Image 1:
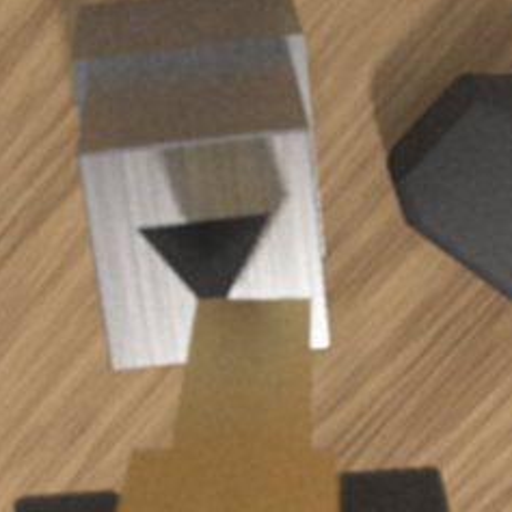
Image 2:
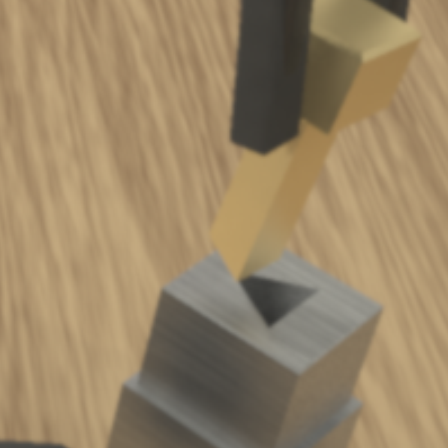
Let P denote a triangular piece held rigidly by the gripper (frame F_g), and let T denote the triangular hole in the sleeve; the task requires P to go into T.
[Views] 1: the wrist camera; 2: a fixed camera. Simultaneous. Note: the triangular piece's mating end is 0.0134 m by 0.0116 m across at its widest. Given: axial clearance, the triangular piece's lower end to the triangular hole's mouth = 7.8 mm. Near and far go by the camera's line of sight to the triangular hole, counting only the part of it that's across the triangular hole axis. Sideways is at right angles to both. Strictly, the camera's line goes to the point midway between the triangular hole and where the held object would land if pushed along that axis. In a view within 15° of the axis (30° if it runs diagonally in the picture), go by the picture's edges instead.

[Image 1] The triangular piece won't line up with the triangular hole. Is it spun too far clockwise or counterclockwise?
It's spun 3° too far clockwise.
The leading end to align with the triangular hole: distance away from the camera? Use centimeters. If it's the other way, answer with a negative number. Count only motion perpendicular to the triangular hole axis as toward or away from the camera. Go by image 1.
-0.57
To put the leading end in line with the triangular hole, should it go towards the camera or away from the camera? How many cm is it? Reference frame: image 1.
towards, 0.57 cm
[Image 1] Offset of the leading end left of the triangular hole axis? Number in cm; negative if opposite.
-0.48
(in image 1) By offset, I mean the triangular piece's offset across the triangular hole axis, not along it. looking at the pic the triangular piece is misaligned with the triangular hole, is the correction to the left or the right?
to the left
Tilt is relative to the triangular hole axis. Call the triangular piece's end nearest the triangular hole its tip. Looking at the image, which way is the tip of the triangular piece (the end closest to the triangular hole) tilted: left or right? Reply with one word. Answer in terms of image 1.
right
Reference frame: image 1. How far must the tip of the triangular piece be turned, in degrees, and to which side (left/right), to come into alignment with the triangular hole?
6 degrees, left
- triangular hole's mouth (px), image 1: (207, 254)
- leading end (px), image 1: (255, 327)
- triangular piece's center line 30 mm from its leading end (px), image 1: (242, 491)
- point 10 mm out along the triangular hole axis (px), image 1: (210, 300)
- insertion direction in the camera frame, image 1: [-0.02, -0.33, 0.94]
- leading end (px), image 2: (241, 258)
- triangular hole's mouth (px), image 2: (273, 295)
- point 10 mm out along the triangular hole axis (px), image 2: (285, 253)
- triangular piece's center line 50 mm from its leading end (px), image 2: (346, 23)
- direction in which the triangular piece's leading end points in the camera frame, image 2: [-0.17, 0.76, 0.63]
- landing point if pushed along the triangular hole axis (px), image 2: (232, 290)
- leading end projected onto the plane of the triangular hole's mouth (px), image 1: (251, 291)
